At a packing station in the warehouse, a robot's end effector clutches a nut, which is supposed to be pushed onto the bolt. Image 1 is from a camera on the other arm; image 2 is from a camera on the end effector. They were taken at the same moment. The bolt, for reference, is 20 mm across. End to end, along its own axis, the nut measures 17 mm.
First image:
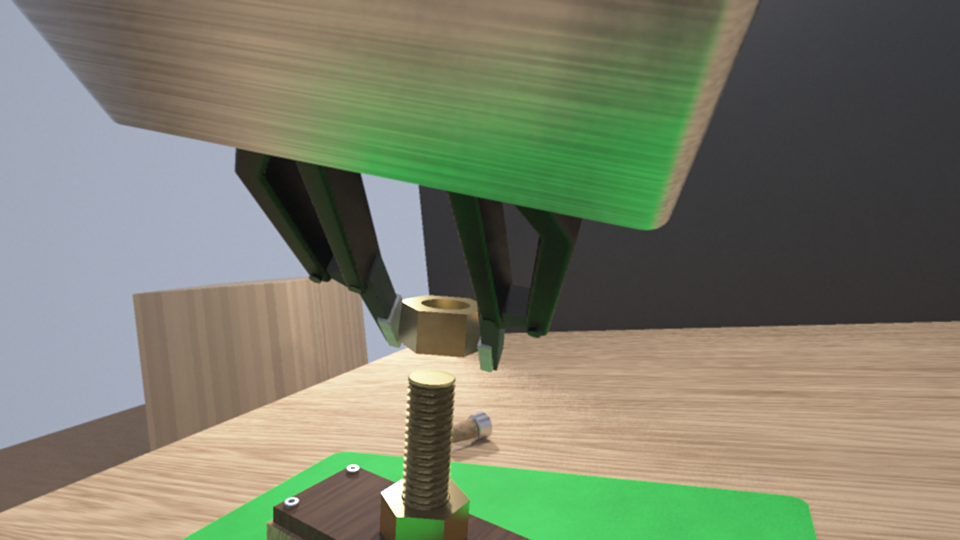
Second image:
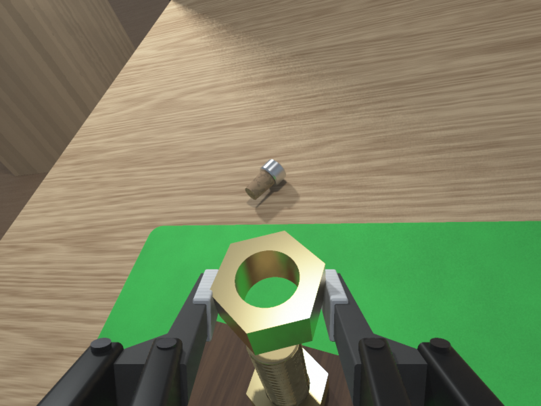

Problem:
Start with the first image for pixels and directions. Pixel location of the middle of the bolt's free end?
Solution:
(432, 376)

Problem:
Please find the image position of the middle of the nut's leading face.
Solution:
(442, 344)

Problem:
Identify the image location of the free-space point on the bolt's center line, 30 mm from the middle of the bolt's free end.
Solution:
(436, 303)

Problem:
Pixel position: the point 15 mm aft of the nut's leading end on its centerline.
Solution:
(445, 308)

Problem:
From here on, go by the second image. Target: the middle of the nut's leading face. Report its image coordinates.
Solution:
(273, 303)

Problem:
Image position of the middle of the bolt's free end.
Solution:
(272, 336)

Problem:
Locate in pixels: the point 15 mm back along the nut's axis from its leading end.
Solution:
(267, 281)

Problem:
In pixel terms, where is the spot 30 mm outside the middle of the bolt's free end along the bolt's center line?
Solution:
(259, 295)

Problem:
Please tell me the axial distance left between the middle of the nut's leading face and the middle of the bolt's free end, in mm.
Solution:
11.8 mm

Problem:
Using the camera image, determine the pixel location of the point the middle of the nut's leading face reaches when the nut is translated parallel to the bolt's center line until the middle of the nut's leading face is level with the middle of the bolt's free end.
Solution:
(277, 318)

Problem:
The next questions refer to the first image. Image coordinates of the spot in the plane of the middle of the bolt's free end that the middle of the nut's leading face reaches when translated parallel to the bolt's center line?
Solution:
(441, 372)

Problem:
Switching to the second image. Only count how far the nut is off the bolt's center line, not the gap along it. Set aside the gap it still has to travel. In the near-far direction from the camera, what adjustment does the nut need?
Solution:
Move it nearer the camera.

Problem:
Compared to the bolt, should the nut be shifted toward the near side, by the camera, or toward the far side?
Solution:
Toward the near side, 5.7 mm.

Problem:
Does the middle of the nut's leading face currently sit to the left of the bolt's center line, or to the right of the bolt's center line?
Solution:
right

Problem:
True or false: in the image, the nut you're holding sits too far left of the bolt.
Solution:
False
